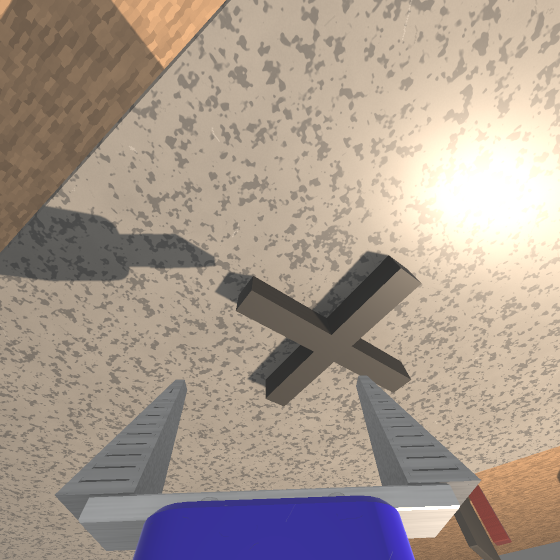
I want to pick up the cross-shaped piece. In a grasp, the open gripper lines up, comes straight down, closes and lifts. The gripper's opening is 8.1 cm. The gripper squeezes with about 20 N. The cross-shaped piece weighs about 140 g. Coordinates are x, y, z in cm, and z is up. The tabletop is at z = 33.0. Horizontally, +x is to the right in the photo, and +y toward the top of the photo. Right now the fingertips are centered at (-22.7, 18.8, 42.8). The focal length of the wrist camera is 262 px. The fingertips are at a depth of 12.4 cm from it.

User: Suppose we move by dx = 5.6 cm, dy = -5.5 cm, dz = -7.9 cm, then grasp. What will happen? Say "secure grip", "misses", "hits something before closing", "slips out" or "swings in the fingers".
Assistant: secure grip

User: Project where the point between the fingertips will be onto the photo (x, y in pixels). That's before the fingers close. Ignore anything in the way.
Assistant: (339, 346)
